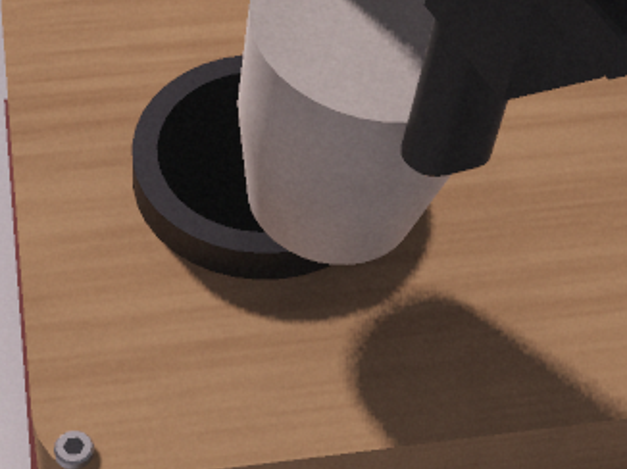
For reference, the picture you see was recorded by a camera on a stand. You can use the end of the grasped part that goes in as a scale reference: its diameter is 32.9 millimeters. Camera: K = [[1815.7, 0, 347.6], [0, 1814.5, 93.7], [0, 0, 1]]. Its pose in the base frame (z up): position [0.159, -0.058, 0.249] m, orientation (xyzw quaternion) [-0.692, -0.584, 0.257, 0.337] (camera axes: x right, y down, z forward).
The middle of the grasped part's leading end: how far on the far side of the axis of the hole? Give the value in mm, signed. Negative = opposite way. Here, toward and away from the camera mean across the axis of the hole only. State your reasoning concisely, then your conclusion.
Leading end at (331, 197), hole at (263, 148)
Gap along the axis ≈ 8.8 mm
Pushed straight in, it lands at (328, 233)
Its miss has a component of 80.8 px to the near side
Scale that way ≈ 4.98 px/mm
Offset = 80.8 / 4.98 = 16.2 mm
=> -16.2
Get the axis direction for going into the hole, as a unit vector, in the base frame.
[-0.13, 0.00, -0.99]
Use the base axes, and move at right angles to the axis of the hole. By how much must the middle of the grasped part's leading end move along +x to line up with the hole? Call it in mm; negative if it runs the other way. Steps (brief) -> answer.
Move right ≈ -10.8 mm, along [0.21, 0.98, -0.03]
Move to the far side ≈ 16.2 mm, along [-0.97, 0.21, 0.13]
x: -10.8 × 0.21 + 16.2 × -0.97 = -18.0 mm
=> -18.0
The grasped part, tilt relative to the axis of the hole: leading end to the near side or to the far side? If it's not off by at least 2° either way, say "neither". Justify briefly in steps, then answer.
Leading end at (331, 197)
30 mm back along its center line: (368, 58)
If it were straight, that would be at (343, 57)
The difference has a component of 1.8 px to the far side
At about 5.29 px/mm, that's 1.8 / 5.29 = 0.3 mm
Its back end leans asin(0.3 / 30) = 1° that way, so its leading end points to the near side
=> neither
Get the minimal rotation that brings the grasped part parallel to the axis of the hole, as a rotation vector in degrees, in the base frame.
[6, -1, -1]
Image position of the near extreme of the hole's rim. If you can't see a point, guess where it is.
(256, 231)
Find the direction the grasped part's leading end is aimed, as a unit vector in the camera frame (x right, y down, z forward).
[-0.18, 0.67, 0.72]
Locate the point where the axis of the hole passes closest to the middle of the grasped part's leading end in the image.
(265, 111)
